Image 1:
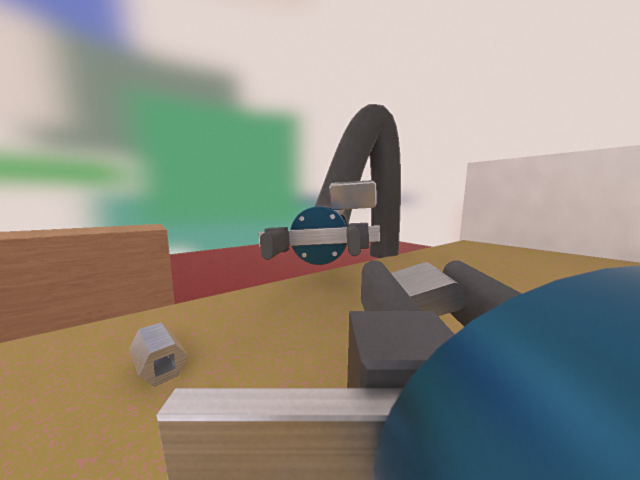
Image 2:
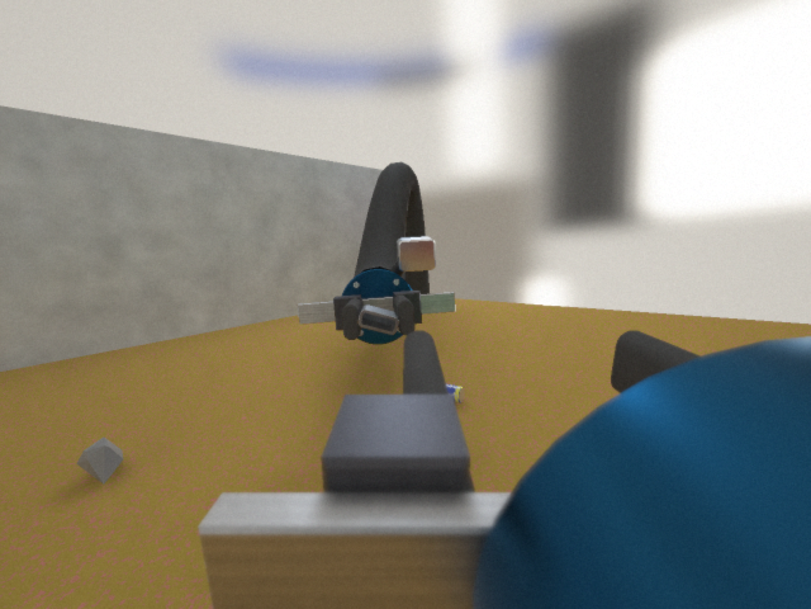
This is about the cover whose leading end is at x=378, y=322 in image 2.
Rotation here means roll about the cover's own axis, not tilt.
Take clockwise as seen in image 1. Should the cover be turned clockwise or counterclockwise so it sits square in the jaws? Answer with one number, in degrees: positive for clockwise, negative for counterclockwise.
19.4
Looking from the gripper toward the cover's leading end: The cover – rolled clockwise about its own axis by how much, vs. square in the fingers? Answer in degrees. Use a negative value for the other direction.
-19.4
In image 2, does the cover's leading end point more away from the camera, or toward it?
toward
